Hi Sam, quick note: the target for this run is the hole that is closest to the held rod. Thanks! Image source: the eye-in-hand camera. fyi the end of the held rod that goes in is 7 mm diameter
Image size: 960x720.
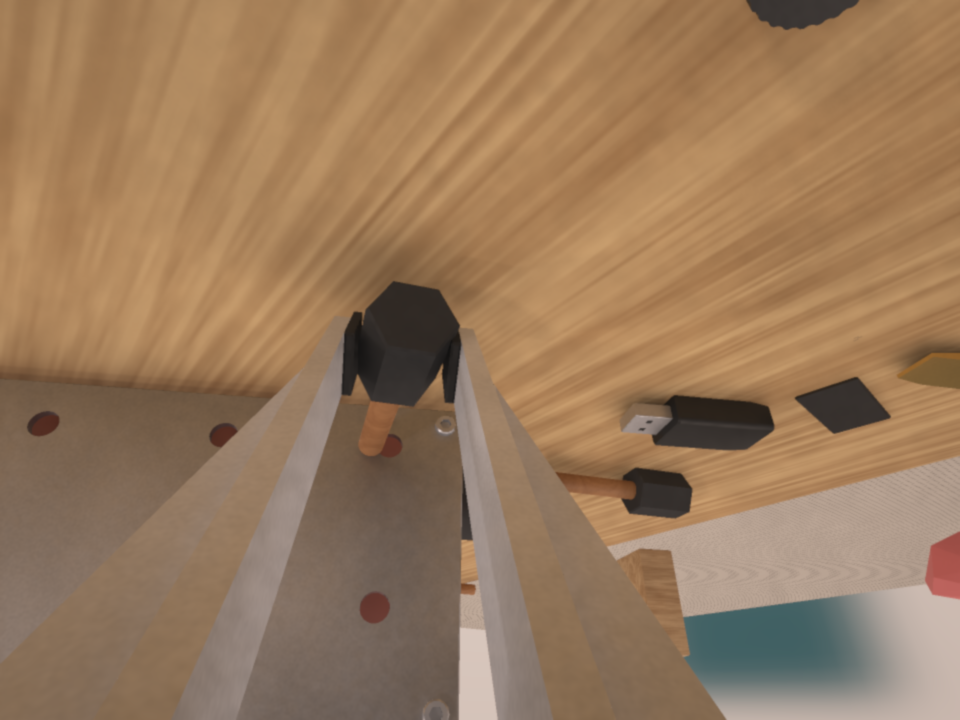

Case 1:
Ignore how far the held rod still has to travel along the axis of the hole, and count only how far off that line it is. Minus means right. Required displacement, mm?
-5 mm
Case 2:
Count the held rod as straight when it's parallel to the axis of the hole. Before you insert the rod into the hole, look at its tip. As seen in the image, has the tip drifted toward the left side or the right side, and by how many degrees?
The left side, 7 degrees
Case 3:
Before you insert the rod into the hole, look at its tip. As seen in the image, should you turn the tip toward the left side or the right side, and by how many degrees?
The right side, 7 degrees
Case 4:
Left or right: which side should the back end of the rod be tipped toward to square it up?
Left
